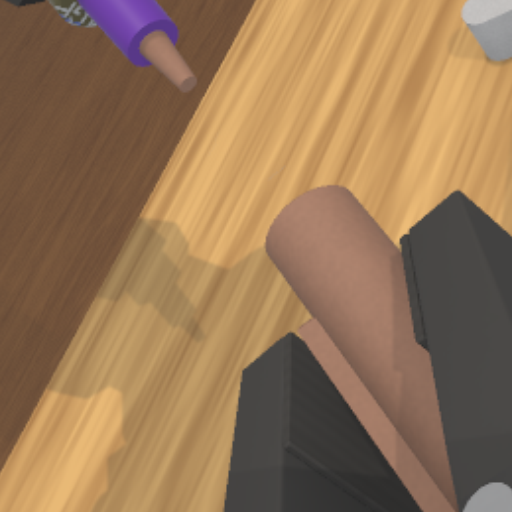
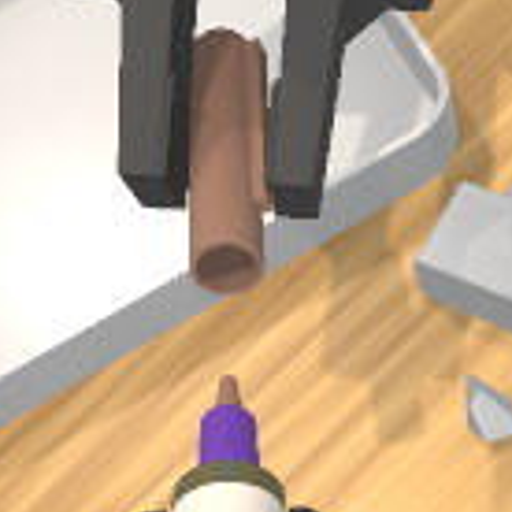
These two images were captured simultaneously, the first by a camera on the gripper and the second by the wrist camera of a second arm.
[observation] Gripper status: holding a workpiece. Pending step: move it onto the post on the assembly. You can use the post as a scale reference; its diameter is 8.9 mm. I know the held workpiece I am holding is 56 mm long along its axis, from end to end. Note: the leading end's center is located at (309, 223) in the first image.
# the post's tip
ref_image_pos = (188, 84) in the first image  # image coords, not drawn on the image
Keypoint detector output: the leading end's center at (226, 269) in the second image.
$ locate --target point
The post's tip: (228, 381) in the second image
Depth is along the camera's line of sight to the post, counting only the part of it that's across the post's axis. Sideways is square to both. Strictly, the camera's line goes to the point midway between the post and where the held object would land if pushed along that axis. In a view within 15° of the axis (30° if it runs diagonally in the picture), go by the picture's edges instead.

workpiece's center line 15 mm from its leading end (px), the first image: (378, 312)
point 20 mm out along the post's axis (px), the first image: (274, 184)
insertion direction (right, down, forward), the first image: [-0.59, -0.65, 0.49]
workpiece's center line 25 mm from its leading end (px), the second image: (224, 167)
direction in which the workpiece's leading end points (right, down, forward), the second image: [0.05, 0.85, -0.53]
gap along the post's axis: 27 mm
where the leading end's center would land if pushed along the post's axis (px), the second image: (227, 380)
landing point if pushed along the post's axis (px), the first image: (188, 83)

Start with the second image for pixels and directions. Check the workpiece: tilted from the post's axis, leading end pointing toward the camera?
no

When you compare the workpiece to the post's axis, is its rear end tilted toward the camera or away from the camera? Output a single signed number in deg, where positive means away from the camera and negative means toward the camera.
-8

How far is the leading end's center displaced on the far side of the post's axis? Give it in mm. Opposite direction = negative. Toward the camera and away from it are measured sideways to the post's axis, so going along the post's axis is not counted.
0

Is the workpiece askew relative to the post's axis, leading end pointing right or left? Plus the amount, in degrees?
right, 1 deg

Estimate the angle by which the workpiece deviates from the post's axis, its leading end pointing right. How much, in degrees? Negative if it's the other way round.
1

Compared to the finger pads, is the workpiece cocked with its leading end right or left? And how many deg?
right, 9 deg
